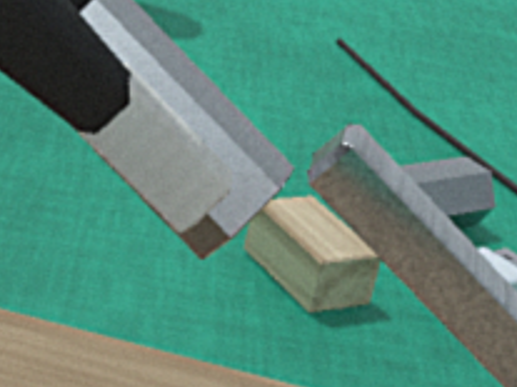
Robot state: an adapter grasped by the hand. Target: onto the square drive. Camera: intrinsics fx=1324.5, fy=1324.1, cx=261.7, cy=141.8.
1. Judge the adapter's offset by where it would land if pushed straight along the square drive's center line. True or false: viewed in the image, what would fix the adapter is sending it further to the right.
True
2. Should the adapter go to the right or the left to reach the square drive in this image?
The right
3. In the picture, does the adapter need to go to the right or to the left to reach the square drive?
It needs to go to the right.
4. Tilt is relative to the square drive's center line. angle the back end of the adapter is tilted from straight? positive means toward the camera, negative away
-6.0°
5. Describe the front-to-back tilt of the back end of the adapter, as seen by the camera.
Leaning away from the camera
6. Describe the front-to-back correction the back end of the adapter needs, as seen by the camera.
Leaning toward the camera
